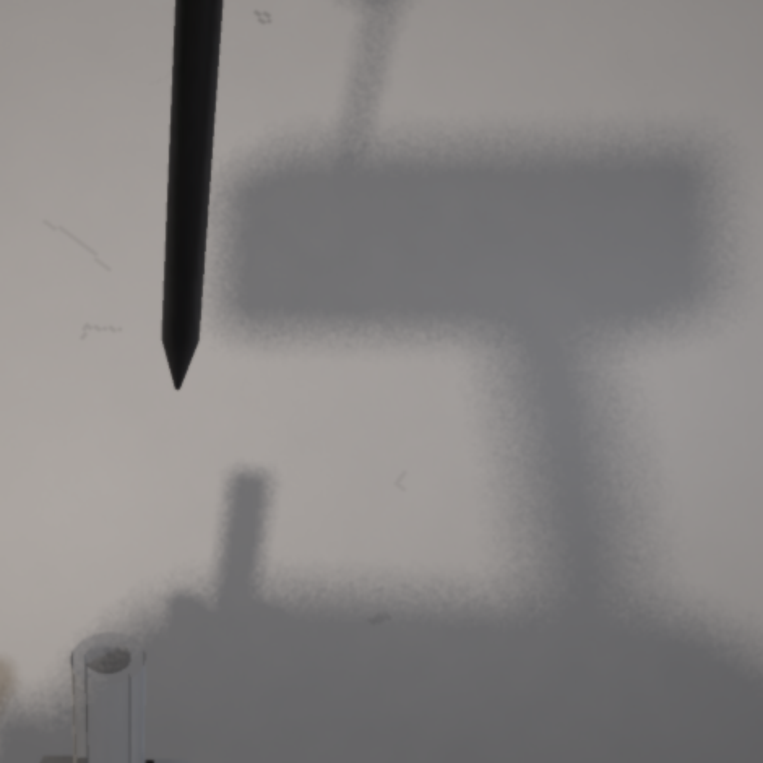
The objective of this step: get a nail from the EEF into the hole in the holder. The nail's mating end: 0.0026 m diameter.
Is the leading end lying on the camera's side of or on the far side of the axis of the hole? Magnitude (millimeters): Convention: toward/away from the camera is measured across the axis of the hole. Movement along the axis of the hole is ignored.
3.3 mm to the camera's side
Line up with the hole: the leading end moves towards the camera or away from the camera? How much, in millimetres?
3.3 mm away
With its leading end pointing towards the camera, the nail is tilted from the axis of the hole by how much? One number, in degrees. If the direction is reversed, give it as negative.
-11
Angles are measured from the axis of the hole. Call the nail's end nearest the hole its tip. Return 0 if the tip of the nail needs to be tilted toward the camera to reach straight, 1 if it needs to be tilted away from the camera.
0
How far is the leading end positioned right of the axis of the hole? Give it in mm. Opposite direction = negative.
5.3
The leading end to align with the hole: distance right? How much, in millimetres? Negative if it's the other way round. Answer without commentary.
-5.3
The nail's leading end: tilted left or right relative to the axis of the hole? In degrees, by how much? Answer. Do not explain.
1° left
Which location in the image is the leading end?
[177, 388]
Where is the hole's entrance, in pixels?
[108, 657]
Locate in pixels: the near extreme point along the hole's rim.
[106, 673]
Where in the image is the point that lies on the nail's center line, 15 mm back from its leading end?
[189, 174]
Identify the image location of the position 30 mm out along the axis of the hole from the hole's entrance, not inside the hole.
[105, 319]
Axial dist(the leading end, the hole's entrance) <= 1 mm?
No
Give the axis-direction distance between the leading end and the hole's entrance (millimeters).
25.7
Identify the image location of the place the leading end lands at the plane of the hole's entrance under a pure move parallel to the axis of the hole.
[170, 686]
